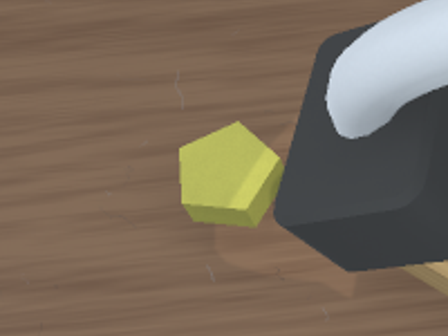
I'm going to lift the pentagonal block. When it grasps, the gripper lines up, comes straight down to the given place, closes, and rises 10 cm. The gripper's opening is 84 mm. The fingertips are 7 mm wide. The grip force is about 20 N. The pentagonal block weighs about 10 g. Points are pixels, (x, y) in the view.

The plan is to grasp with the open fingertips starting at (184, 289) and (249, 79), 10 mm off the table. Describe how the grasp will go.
It's held firmly, and lifts cleanly.
